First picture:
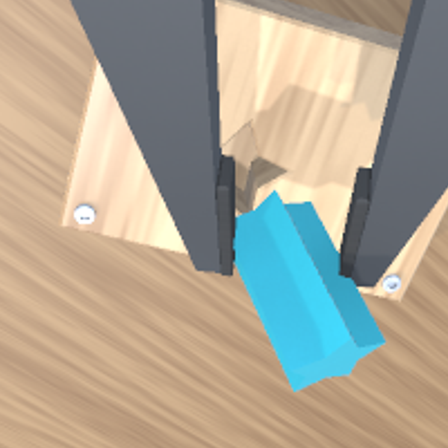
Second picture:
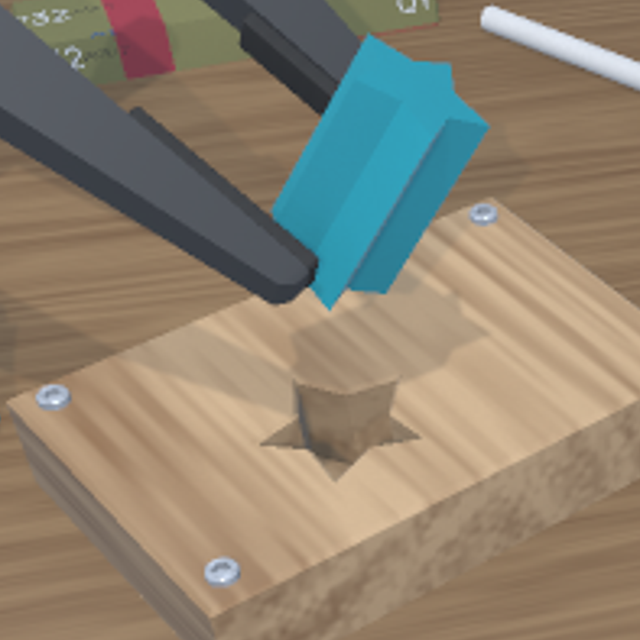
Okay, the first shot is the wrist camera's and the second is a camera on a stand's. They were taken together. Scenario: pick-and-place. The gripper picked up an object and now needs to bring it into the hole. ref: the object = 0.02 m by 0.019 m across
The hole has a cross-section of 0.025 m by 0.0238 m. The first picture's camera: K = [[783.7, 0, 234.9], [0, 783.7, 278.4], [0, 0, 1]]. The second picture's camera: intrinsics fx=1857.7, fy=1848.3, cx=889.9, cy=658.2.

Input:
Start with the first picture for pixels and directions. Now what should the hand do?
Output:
Swing the object's tail end 11.8° to the left and 30.4° nearer to the camera, pivoting on its leading end. Roll it 13.2° clockwise, as seen from its tail end. Shift the object 4 mm to the left and 1 mm further from the camera. Then slide it straight in.
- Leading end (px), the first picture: [263, 220]
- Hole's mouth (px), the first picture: [233, 174]
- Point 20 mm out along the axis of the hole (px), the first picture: [241, 215]
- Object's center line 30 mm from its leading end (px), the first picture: [325, 346]
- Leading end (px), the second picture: [319, 261]
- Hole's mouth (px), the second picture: [341, 421]
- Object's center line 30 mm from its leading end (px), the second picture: [408, 108]
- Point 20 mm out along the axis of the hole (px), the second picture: [320, 317]
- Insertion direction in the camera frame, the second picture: [-0.06, 0.68, 0.73]
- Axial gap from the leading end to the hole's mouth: 27 mm
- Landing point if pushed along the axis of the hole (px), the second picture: [347, 402]
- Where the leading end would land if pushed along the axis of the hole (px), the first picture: [250, 165]
